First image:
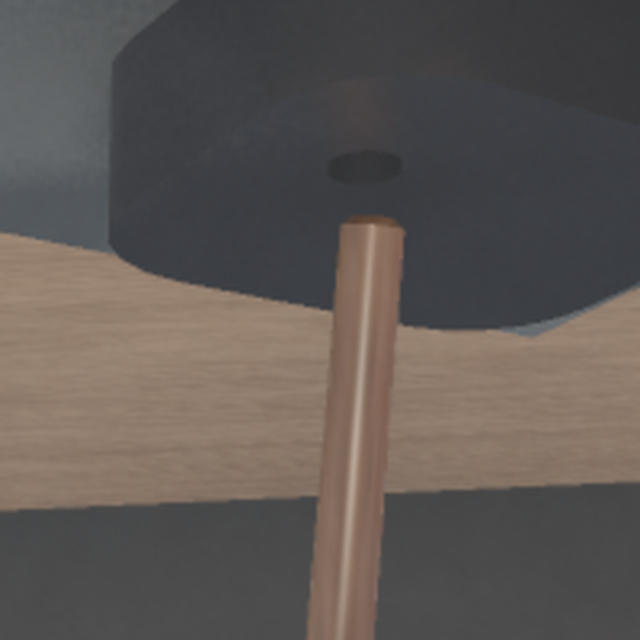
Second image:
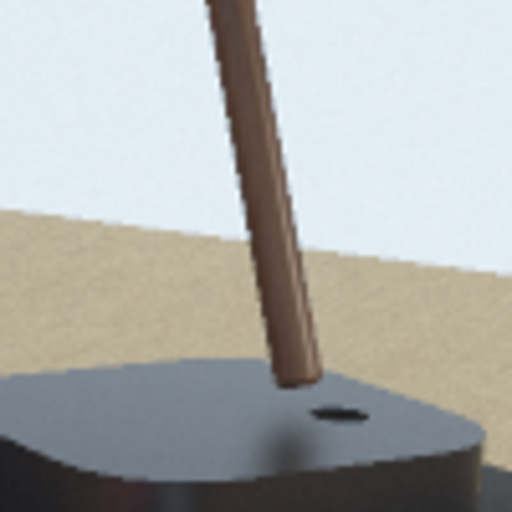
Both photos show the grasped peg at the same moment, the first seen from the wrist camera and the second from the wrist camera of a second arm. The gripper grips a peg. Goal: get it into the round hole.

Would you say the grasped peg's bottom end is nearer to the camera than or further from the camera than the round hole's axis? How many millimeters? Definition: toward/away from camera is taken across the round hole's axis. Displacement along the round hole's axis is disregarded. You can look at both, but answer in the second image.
further, 0.6 mm
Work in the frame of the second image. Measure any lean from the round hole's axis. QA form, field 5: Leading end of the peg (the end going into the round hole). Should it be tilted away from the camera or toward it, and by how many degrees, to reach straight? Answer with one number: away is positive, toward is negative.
12°
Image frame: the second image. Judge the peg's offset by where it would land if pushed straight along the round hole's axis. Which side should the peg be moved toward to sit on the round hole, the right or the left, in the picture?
right
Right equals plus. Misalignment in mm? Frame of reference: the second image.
-4.2 mm
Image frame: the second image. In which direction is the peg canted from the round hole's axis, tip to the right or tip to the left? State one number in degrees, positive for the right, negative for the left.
+15
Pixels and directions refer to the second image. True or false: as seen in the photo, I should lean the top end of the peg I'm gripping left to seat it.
False
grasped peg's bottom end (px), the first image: (373, 217)
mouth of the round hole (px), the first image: (365, 167)
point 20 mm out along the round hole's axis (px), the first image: (379, 418)
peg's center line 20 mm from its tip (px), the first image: (352, 477)
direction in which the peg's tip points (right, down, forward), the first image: [0.07, -0.97, 0.22]
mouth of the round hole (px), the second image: (338, 414)
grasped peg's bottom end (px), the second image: (300, 387)
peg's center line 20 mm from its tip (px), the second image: (265, 196)
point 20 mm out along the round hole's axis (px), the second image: (353, 223)
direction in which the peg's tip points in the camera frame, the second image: [0.18, 0.98, 0.02]
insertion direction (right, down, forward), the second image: [-0.08, 0.97, 0.23]
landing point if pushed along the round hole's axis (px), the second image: (298, 410)
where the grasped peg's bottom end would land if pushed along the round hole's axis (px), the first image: (371, 189)
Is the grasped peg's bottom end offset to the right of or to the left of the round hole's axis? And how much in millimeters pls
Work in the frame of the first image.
right, 0.4 mm
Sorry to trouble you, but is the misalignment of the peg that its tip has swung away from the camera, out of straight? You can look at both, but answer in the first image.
No
